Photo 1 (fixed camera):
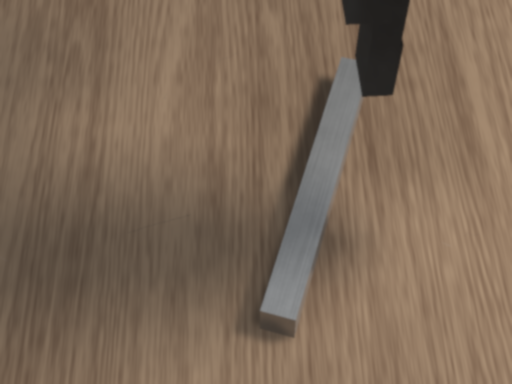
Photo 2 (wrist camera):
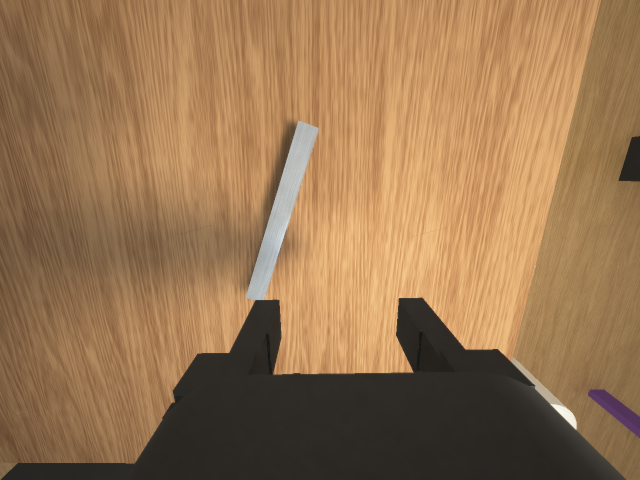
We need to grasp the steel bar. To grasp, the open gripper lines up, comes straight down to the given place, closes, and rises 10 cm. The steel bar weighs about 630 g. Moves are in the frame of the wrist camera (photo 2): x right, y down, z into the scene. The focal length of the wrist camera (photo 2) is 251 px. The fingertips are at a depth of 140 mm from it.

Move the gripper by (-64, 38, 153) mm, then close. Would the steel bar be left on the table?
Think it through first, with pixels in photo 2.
Open fingertips: (246, 310) and (302, 309)
Their height above the table: 6 mm
Way in: clear.
Between the pads: nothing. They close 7 mm to the side of it.
Answer: Yes
